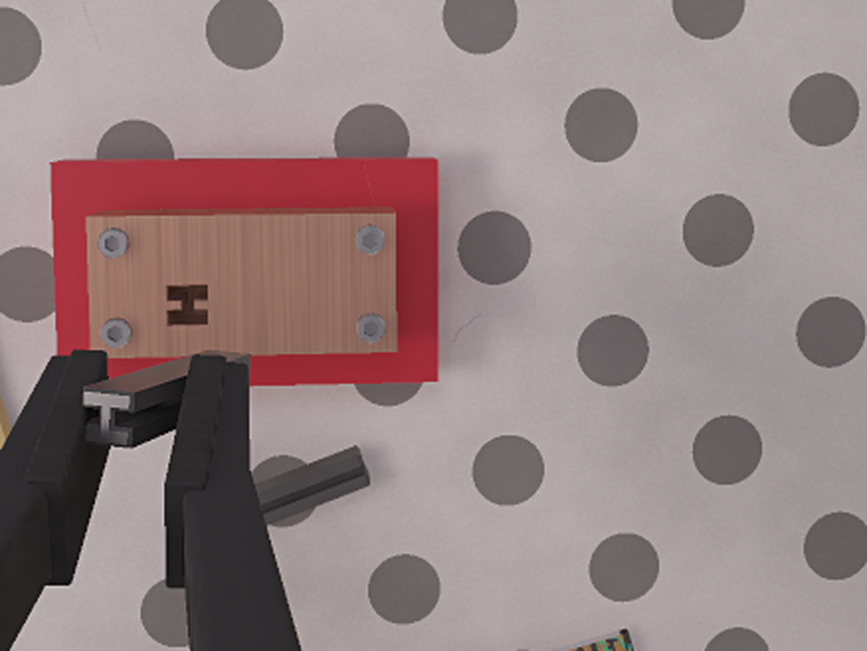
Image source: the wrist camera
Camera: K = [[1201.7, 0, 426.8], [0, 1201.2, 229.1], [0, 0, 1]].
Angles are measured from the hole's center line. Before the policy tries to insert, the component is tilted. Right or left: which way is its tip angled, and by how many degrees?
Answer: Right, 17.1 degrees
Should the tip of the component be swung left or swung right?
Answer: It should be swung left.
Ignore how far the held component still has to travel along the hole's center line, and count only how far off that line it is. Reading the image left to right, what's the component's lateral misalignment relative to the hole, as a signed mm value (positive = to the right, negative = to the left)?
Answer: +11.4 mm
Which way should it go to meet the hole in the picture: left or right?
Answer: Left
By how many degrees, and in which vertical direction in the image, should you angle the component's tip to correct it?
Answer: 4.7° up
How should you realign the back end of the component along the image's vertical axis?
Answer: Tilt it down
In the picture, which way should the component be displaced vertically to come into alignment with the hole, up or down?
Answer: Up
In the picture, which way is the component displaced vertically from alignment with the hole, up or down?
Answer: Down
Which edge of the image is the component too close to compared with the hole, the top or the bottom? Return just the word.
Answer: bottom
